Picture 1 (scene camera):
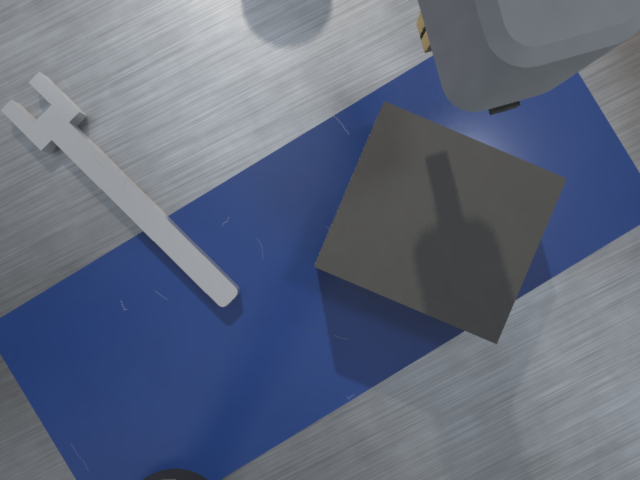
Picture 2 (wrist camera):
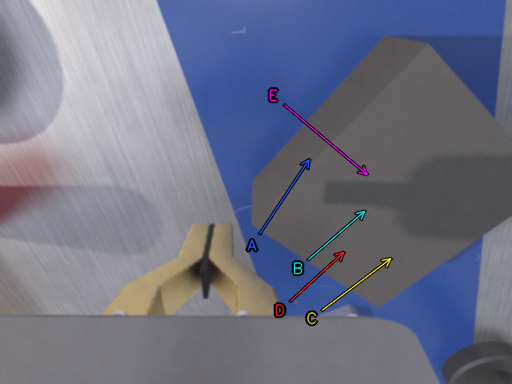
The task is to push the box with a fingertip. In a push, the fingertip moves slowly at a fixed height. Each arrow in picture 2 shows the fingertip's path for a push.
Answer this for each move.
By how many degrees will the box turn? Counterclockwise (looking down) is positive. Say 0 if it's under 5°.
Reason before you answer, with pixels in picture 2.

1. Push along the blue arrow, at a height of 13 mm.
Center of mass: (381, 183)
Path: (259, 233) to (309, 159)
Looking along the push, its line passes 49 mm left of the center of mass.
Pushing on the left turns it clockwise.
Answer: -25
